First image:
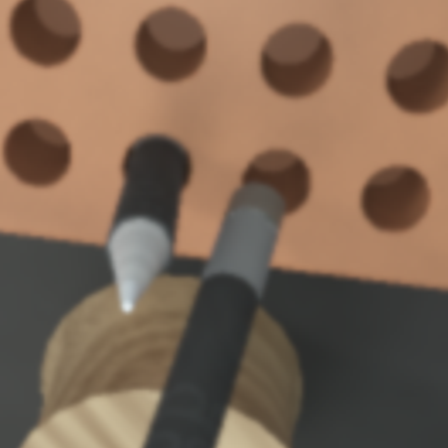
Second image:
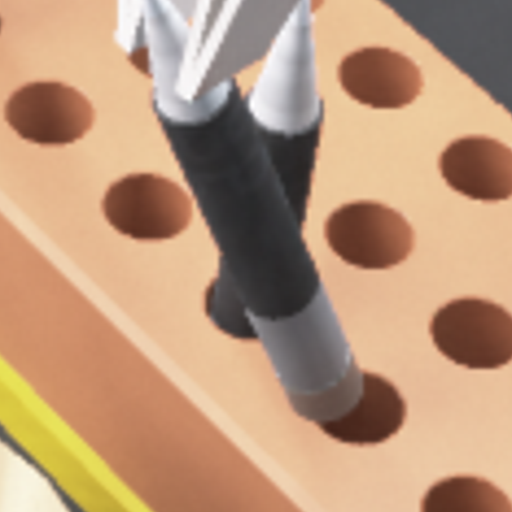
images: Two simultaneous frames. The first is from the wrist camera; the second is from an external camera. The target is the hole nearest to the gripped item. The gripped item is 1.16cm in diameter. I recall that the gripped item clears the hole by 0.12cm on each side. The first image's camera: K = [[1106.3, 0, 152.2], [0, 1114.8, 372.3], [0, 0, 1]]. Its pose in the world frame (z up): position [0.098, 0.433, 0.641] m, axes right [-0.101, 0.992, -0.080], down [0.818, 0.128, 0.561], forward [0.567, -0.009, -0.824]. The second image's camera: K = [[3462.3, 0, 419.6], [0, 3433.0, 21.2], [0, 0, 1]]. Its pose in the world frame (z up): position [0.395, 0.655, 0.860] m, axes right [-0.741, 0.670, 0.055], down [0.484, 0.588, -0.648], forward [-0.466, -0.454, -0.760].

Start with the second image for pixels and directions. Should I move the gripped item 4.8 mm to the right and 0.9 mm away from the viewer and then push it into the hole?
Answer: No. Swing the gripped item's rear end 19 deg to the right and 9 deg away from the viewer, pivoting on its leading end. Then make that move, and guide it straight in.
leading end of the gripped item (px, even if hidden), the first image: (258, 204)
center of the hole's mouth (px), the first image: (276, 184)
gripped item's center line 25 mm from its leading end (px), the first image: (232, 284)
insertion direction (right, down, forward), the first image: [0.07, -0.46, 0.89]
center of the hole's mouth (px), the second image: (357, 406)
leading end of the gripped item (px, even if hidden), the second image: (327, 392)
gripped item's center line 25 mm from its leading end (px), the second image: (285, 299)
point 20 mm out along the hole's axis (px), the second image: (376, 320)
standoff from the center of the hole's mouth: 2.8 mm
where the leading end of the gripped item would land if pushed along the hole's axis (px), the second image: (324, 404)
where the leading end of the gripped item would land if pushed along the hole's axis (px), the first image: (258, 199)
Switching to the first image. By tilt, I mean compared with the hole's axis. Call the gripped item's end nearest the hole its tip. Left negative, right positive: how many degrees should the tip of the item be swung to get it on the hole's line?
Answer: -13°
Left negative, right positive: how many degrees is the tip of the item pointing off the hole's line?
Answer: 13°
